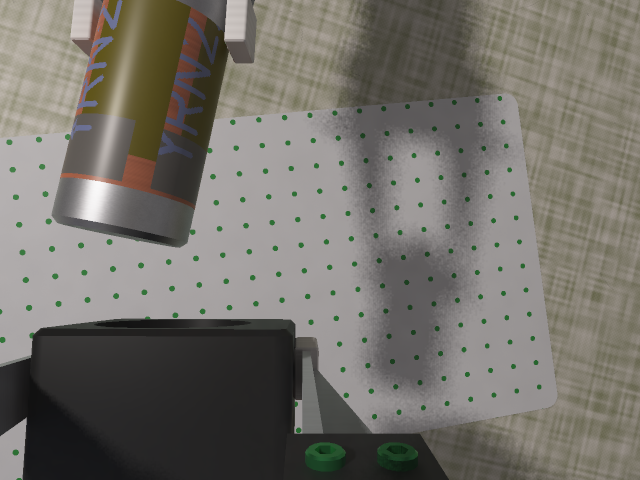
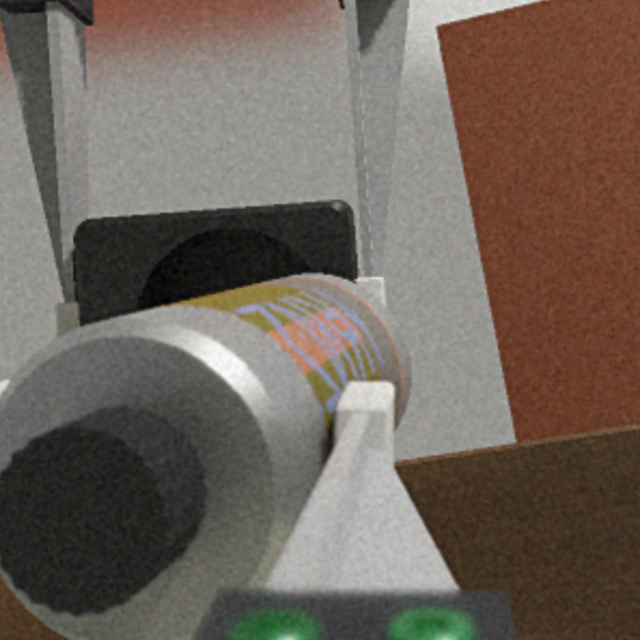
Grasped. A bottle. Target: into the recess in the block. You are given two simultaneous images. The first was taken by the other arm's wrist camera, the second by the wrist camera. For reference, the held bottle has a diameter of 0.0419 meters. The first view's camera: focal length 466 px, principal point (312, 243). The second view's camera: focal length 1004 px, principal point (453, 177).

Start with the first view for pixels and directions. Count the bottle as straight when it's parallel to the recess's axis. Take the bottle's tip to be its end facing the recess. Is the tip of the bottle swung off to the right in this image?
No.
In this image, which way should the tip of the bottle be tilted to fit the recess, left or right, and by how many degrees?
Right, 9.5 degrees
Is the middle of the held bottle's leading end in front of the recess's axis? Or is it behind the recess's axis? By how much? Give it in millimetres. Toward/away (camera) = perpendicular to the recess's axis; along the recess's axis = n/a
behind, 15 mm
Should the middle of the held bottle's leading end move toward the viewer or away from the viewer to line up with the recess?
toward
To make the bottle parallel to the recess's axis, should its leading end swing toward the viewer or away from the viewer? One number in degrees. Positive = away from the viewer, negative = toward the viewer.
-4.7
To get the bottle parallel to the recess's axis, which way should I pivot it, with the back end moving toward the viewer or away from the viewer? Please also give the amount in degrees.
away, 4.7°
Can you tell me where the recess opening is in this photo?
(176, 323)
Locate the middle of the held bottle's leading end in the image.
(121, 235)
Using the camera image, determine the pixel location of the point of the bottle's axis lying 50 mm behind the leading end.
(154, 91)
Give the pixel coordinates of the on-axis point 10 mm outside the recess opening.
(177, 289)
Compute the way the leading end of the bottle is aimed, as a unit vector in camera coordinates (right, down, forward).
[-0.19, 0.98, -0.09]
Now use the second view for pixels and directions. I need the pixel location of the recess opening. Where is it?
(232, 323)
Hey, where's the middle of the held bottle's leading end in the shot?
(315, 372)
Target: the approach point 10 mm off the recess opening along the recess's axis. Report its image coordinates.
(225, 329)
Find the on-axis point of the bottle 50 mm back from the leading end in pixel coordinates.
(235, 422)
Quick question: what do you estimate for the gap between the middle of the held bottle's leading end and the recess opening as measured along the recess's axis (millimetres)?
28 mm
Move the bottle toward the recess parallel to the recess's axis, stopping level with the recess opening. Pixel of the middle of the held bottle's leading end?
(324, 351)
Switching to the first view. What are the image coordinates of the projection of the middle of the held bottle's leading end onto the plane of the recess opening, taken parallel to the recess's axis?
(116, 321)
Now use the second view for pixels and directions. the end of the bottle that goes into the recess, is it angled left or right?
right
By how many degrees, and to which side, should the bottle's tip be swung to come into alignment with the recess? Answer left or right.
10.6 degrees, left
